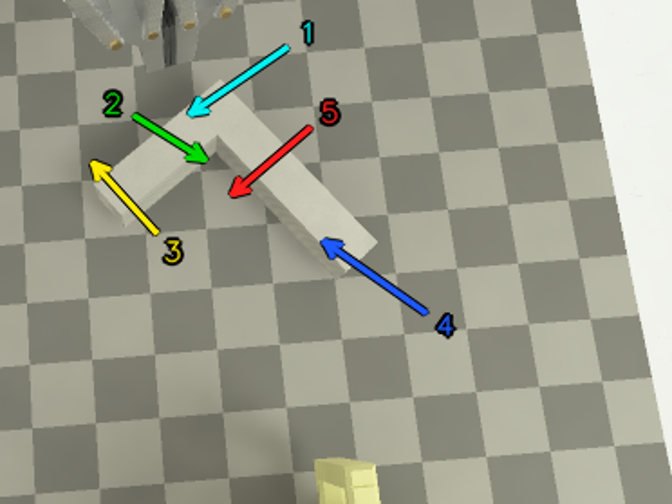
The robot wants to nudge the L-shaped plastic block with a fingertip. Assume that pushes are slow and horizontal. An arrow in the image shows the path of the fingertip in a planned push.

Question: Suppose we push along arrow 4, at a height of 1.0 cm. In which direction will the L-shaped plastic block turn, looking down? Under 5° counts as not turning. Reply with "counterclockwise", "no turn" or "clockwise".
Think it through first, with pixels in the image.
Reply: The push goes from [425, 312] to [325, 242].
In the image, it goes mostly left.
The center of mass is at [235, 175].
The push's line passes through the center of mass.
Pushing left, through the center of mass, slides it with almost no turn.
Answer: no turn
